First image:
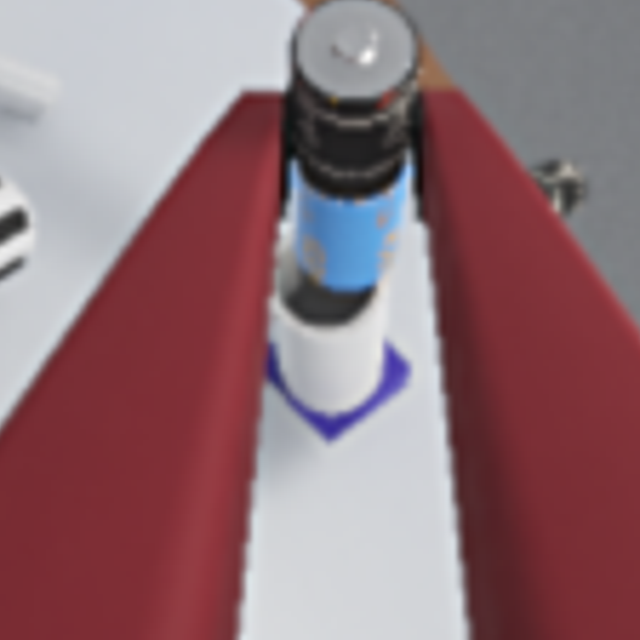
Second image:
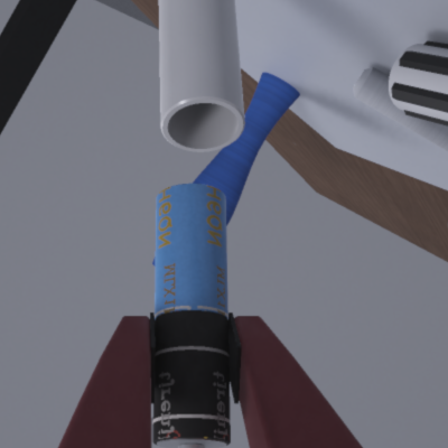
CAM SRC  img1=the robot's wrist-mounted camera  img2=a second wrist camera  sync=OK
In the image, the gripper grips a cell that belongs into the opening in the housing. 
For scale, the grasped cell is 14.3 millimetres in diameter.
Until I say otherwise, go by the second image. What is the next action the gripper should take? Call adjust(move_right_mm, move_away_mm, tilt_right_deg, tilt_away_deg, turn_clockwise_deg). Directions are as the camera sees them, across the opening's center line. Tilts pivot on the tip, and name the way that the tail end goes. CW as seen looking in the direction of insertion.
adjust(3.1, 0.0, 2, -9, 0)

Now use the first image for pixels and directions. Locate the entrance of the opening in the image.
(326, 277)

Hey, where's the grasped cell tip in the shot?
(347, 241)

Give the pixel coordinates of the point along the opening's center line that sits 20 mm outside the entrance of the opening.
(323, 240)

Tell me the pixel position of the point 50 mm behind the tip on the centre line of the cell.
(355, 46)

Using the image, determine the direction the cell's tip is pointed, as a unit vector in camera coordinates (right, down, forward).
[-0.02, 0.51, 0.86]

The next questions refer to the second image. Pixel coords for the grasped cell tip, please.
(190, 197)

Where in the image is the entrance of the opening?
(202, 126)

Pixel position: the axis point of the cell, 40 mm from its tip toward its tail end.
(191, 390)

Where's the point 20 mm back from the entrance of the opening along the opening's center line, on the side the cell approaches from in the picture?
(206, 203)

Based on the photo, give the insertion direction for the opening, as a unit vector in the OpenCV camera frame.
[-0.01, -0.87, 0.48]

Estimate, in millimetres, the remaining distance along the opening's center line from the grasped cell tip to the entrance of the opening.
18.4 mm

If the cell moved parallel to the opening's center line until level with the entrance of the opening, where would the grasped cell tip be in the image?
(188, 127)

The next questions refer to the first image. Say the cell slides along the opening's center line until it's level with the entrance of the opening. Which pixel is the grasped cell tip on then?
(347, 276)

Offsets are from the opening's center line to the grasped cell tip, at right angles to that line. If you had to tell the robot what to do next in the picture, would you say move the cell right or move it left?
I'd say move it left.

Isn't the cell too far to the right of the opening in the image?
Yes

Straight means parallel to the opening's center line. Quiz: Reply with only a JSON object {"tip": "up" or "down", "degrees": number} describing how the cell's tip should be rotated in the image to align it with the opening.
{"tip": "up", "degrees": 9}

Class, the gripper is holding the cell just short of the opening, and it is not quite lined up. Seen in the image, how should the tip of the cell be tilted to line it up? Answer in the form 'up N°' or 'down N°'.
up 9°
